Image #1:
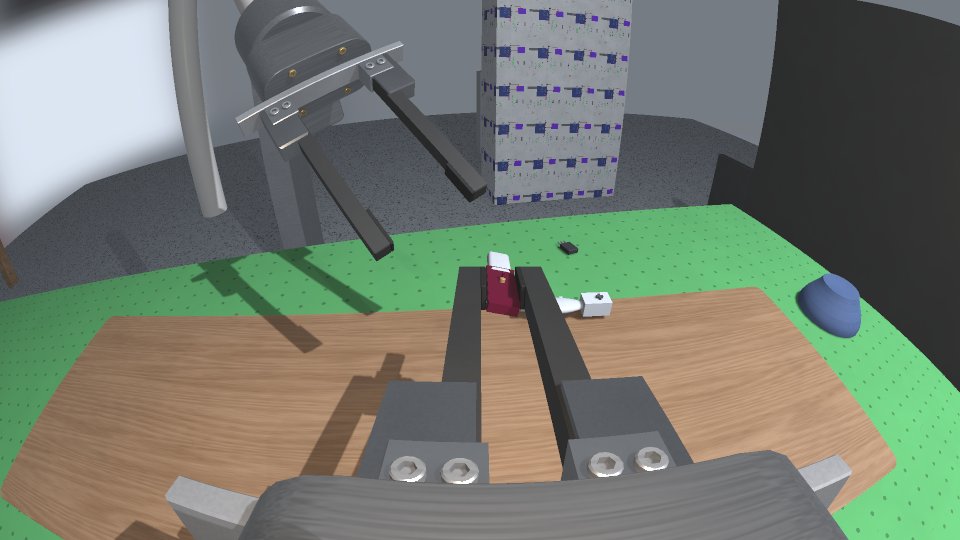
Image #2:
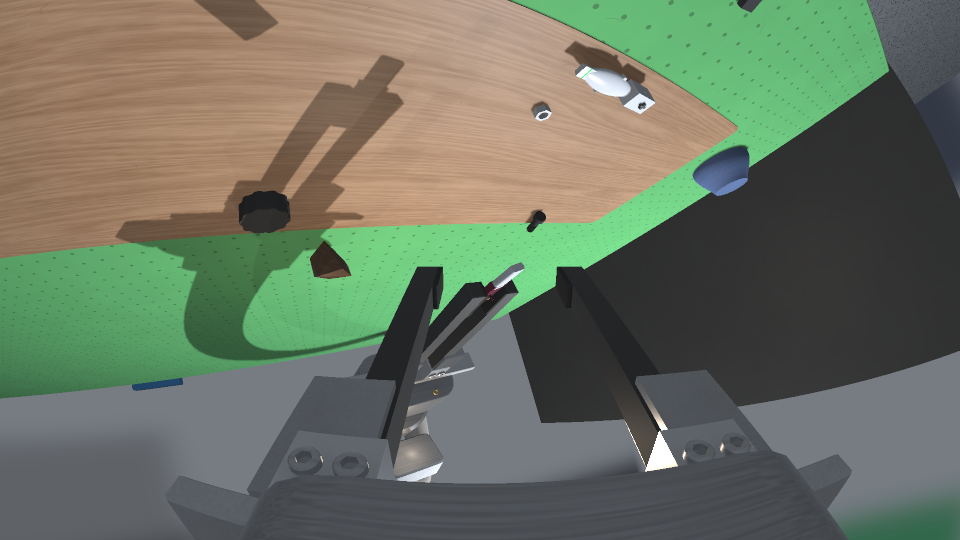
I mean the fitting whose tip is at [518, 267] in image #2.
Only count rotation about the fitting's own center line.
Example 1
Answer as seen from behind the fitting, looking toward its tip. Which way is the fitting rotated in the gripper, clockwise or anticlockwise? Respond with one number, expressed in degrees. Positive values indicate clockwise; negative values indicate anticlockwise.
12
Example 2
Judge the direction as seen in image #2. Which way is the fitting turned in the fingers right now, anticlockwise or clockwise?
Anticlockwise
